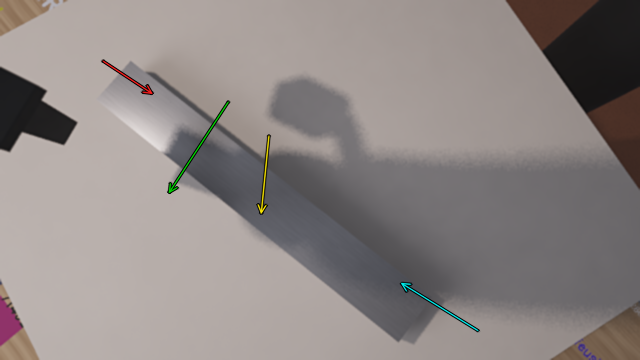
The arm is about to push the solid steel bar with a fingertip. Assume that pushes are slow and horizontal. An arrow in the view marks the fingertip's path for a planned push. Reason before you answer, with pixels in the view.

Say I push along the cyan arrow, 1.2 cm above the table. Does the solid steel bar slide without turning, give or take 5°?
Center of mass: (260, 196)
Path: (478, 330) to (401, 283)
The line of the push goes through the center of mass.
That leaves almost no lever to turn it.
Answer: Yes
